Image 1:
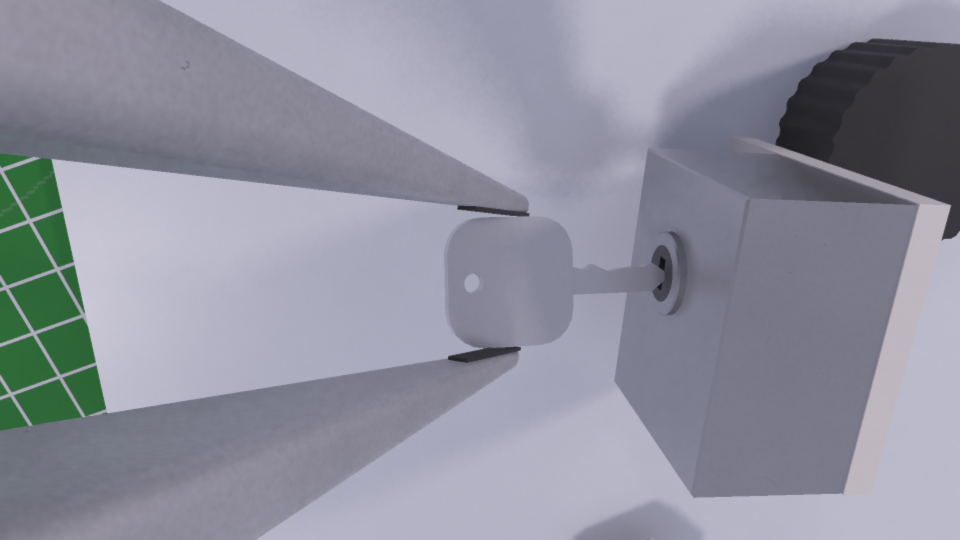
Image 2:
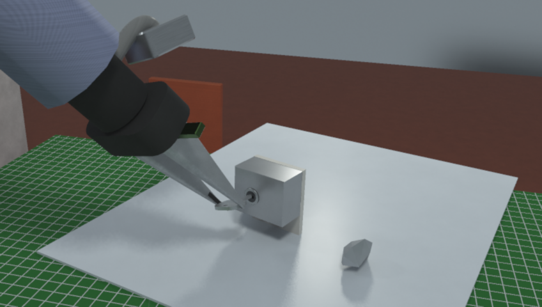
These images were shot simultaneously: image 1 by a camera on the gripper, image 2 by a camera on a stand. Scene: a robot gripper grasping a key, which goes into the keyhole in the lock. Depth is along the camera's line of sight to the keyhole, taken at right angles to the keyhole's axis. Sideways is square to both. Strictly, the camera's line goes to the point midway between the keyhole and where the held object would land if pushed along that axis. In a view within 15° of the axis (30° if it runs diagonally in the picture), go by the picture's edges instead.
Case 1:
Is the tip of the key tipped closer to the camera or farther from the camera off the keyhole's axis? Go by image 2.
farther

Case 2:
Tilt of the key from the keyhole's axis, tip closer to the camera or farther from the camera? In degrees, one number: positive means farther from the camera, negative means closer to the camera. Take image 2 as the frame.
5

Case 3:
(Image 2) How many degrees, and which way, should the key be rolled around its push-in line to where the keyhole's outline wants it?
16° clockwise.

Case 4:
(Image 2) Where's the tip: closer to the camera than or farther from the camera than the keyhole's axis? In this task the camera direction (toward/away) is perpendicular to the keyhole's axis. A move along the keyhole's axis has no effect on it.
closer

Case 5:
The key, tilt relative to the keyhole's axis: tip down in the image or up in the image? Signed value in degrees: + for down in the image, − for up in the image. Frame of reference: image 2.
3

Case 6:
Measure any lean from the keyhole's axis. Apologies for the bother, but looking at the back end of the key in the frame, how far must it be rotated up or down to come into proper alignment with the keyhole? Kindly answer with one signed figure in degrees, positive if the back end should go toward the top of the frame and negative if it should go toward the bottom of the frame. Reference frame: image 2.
-3°

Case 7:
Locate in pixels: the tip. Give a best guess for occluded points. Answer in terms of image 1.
(661, 275)

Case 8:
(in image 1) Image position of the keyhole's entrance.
(661, 273)

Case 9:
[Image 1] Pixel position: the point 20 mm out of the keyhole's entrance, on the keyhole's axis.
(571, 271)

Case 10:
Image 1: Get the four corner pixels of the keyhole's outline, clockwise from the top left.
(660, 255), (666, 260), (661, 291), (656, 286)

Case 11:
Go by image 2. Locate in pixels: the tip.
(250, 195)

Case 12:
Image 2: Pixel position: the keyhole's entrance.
(251, 196)

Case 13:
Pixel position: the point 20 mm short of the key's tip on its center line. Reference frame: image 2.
(239, 200)

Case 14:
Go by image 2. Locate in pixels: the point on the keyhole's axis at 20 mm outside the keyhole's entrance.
(238, 203)

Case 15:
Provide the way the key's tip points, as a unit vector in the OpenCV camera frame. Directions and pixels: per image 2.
[0.55, -0.20, 0.81]

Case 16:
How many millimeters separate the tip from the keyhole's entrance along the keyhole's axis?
0 mm

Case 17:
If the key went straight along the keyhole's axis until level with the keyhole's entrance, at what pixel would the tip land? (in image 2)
(251, 195)

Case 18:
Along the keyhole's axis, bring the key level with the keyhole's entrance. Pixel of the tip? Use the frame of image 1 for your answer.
(663, 275)
